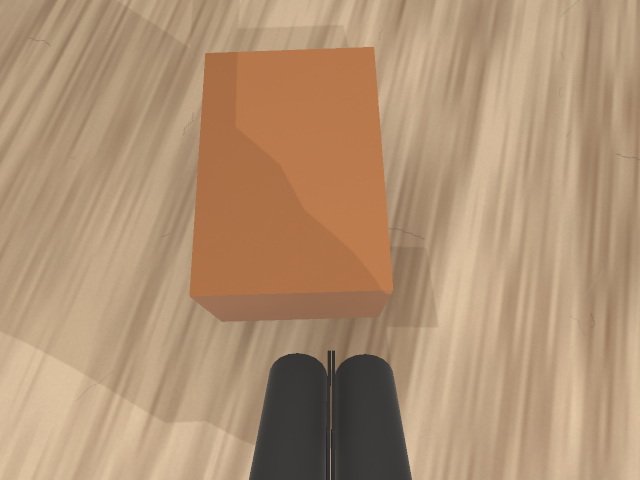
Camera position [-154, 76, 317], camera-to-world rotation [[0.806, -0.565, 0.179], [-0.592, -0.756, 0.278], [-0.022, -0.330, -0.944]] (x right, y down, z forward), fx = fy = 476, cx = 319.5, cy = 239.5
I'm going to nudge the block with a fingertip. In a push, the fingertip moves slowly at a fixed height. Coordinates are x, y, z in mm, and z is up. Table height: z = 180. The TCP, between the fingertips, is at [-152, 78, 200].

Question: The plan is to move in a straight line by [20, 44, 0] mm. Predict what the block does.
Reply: It slides along with almost no turn.
